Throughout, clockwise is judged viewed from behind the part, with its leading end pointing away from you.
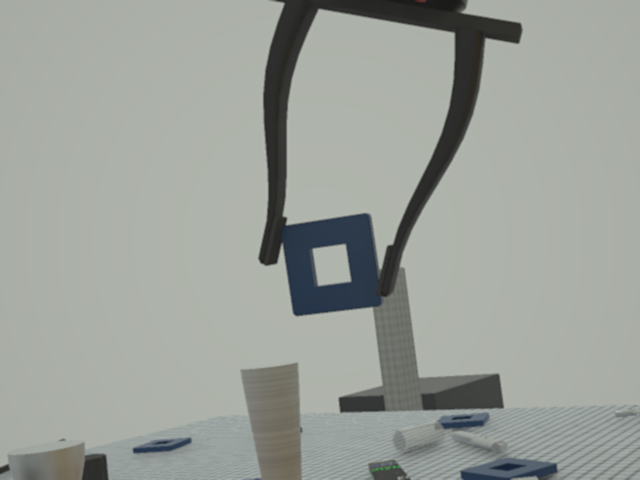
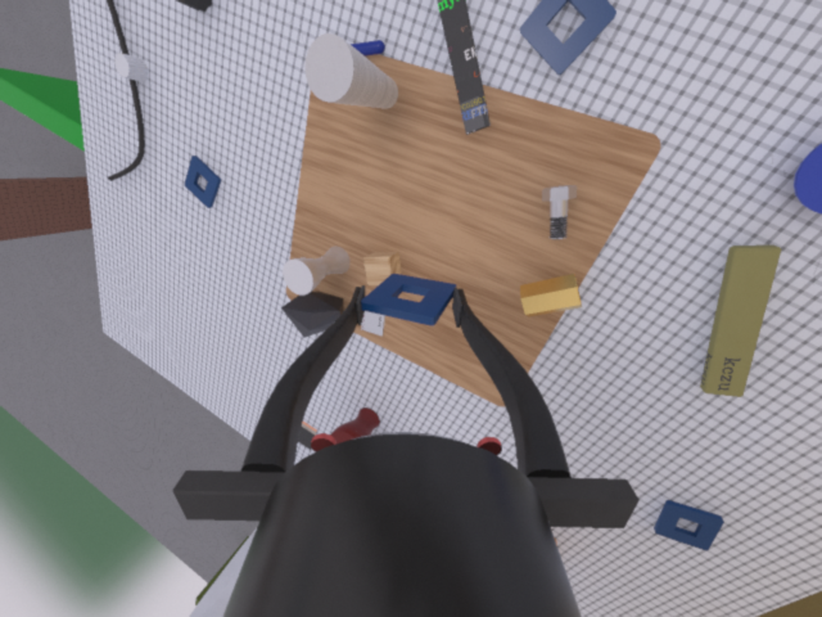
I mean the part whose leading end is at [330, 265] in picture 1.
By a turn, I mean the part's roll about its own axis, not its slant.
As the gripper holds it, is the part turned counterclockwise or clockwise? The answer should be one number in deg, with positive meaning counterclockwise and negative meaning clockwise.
-22

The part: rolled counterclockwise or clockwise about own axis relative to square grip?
clockwise
